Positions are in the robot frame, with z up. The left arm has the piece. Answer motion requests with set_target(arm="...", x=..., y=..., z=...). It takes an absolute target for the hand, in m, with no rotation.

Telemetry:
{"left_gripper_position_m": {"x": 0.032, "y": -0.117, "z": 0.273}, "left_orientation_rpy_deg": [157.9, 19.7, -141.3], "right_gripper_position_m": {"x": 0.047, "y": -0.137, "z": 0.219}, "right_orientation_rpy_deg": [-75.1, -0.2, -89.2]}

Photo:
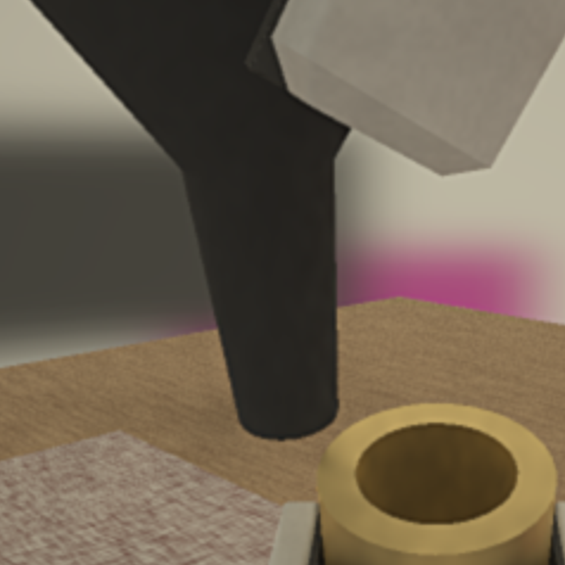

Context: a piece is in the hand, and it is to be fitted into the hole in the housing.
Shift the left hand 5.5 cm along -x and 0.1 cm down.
set_target(arm="left", x=-0.023, y=-0.117, z=0.272)
